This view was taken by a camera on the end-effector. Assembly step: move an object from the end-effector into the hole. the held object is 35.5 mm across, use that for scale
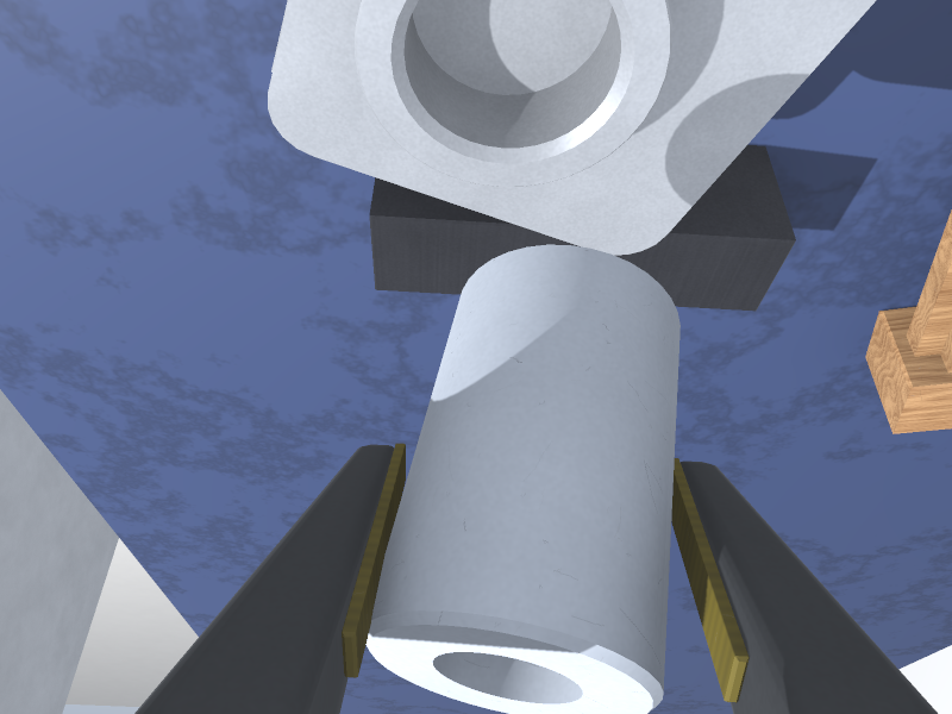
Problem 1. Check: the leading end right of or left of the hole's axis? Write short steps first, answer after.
Leading end at [566, 326], hole at [512, 66]
Gap along the axis ≈ 37.3 mm
Pushed straight in, it lands at [556, 173]
Its miss has a component of 40.1 px right
Scale that way ≈ 5.62 px/mm
Offset = 40.1 / 5.62 = 7.1 mm
Answer: Right

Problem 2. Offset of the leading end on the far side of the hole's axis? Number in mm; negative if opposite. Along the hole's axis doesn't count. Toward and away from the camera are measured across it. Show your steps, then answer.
Leading end at [566, 326], hole at [512, 66]
Gap along the axis ≈ 37.3 mm
Pushed straight in, it lands at [556, 173]
Its miss has a component of 109.2 px away from the camera
Scale that way ≈ 4.71 px/mm
Offset = 109.2 / 4.71 = 23.2 mm
Answer: 23.2

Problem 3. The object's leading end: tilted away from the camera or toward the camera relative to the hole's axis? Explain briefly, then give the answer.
If it were straight, the object would be seen about 52° from end-on
It's seen about 50° from end-on
Its back end leans 52 - 50 = 2° toward the camera, so its leading end points away from the camera
Answer: Away

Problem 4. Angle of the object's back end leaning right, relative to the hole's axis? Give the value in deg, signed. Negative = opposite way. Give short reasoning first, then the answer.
Leading end at [566, 326]
50 mm back along its center line: [513, 637]
If it were straight, that would be at [586, 649]
The difference has a component of 72.3 px left
At about 8.3 px/mm, that's 72.3 / 8.3 = 8.7 mm
Its back end leans asin(8.7 / 50) = 10° that way, so its leading end points right
Answer: -10

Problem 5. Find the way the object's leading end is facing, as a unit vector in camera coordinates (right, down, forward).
[0.20, -0.78, 0.60]
